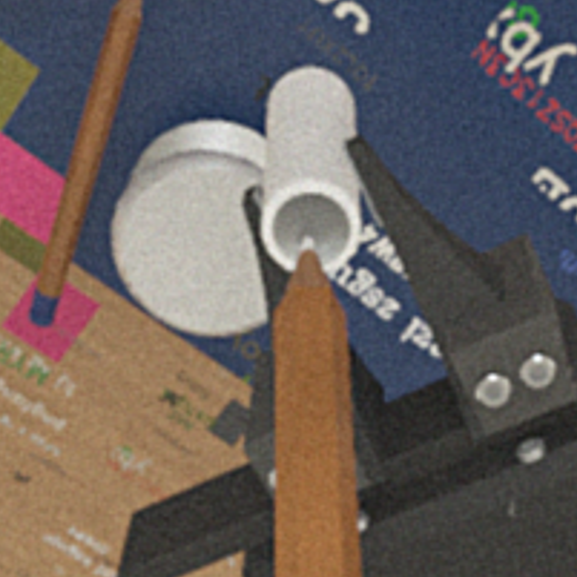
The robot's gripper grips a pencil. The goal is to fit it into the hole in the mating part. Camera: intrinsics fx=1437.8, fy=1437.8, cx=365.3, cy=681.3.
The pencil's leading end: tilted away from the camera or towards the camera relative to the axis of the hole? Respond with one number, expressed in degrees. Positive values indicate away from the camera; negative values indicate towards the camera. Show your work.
If it were straight, the pencil would be seen about 26° from end-on
It's seen about 32° from end-on
Its rear end leans 32 - 26 = 6° away from the camera, so its leading end points towards the camera
Final answer: -6

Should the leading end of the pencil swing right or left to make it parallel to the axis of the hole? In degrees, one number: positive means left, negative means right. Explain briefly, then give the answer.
Leading end at (307,240)
50 mm back along its center line: (314,453)
If it were straight, that would be at (307,421)
The difference has a component of 7.2 px right
At about 7.74 px/mm, that's 7.2 / 7.74 = 0.9 mm
Its rear end leans asin(0.9 / 50) = 1° that way, so its leading end points left
Final answer: -1

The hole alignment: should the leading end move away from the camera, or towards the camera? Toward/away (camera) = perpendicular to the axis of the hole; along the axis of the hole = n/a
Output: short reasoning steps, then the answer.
Leading end at (307,240), hole at (311,230)
Gap along the axis ≈ 9.2 mm
Pushed straight in, it lands at (307,213)
Its miss has a component of 17.1 px towards the camera
Scale that way ≈ 5.97 px/mm
Offset = 17.1 / 5.97 = 2.9 mm
Final answer: Away
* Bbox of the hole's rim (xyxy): [271, 192, 351, 267]
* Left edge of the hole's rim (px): (271,229)
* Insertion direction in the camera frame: [-0.03, -0.69, 0.73]
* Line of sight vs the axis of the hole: 26 deg
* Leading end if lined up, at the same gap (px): (311,257)
